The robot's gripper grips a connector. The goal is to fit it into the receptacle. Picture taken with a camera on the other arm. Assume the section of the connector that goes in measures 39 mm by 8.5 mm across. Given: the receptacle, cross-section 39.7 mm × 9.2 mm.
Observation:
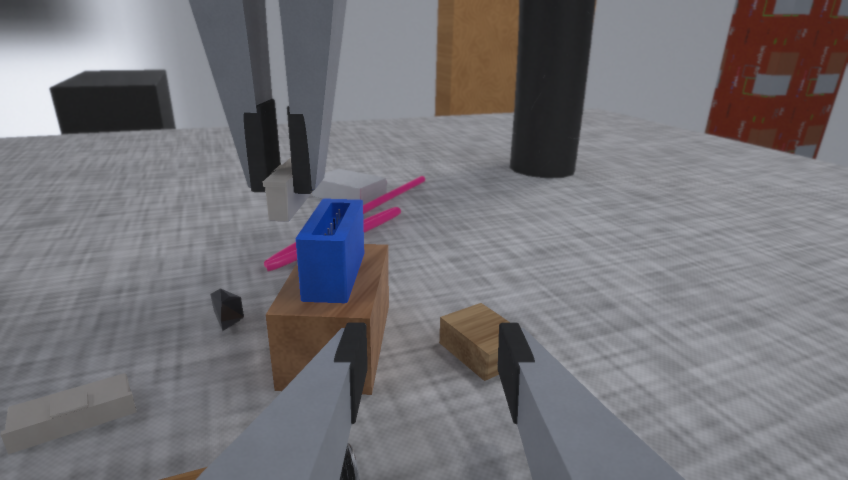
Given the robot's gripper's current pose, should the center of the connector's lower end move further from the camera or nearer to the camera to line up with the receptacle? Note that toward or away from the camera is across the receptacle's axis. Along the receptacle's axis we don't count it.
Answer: nearer

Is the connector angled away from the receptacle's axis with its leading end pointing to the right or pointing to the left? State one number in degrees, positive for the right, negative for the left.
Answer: 0

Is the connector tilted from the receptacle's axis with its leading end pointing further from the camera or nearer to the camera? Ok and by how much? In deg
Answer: 0°

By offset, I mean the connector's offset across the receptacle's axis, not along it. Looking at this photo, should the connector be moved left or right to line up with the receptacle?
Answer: It should be moved right.

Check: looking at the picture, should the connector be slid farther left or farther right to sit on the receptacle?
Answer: Farther right

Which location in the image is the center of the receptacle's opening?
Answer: [332, 217]

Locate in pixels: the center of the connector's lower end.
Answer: [292, 205]

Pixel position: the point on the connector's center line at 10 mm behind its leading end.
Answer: [290, 182]

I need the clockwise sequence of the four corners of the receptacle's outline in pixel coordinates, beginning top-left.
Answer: [331, 202], [350, 202], [333, 235], [311, 234]

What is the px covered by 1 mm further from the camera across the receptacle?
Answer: 0.8

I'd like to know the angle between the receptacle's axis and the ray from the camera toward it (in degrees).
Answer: 69

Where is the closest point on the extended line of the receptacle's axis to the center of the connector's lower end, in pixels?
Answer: [331, 206]

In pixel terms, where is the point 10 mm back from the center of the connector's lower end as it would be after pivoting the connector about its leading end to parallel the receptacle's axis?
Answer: [290, 182]

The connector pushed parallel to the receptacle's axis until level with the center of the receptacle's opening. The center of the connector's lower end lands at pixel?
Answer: [293, 216]
